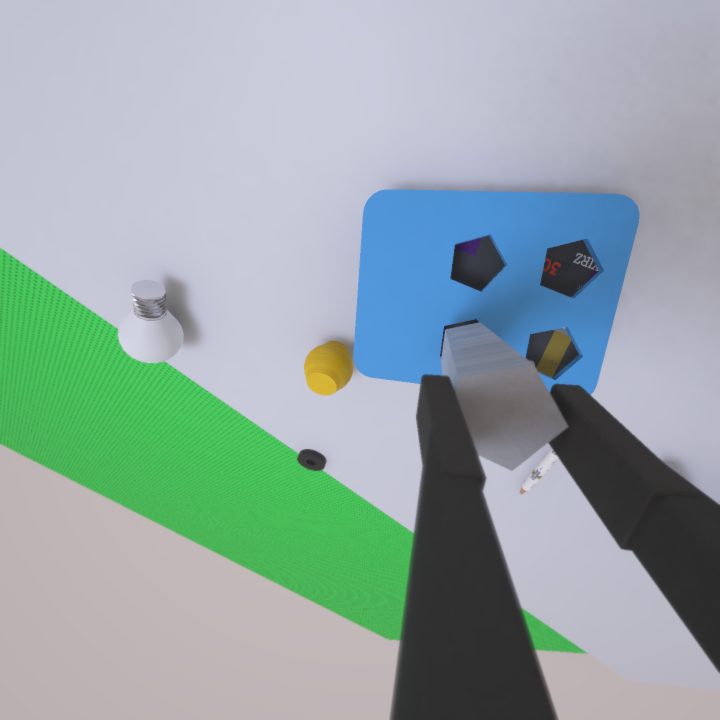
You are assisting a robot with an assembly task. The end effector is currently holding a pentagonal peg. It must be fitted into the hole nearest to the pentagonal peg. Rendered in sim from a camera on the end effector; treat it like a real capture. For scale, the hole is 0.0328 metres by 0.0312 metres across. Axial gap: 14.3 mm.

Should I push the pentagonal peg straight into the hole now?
Yes. It's lined up and straight, so guide it straight in.
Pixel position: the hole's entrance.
(464, 344)
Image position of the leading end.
(466, 348)
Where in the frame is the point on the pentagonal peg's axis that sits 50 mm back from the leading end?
(477, 368)
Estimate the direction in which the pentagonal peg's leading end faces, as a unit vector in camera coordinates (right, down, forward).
[0.21, -0.22, 0.95]
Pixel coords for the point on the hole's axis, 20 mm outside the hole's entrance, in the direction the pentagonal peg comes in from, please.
(467, 349)
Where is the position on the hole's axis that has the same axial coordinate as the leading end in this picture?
(466, 348)
